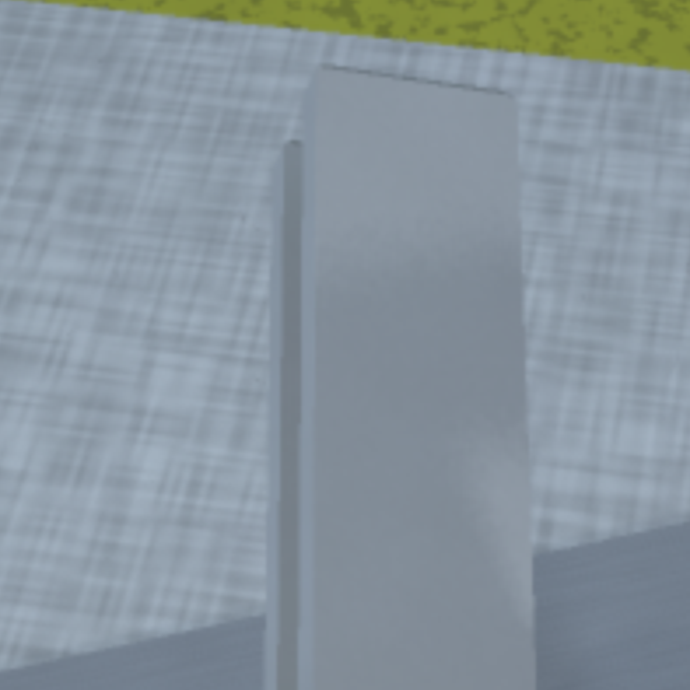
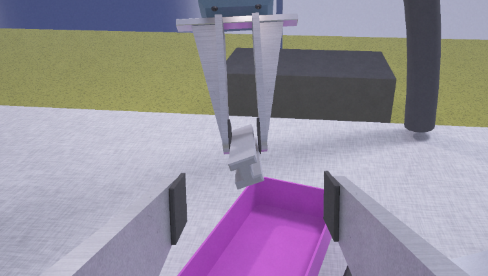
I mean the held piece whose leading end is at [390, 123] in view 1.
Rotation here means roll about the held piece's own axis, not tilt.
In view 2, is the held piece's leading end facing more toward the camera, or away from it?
Toward
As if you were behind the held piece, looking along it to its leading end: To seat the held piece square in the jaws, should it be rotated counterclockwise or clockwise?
Counterclockwise
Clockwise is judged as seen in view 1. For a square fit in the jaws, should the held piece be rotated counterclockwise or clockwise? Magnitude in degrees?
Counterclockwise, 15.8°
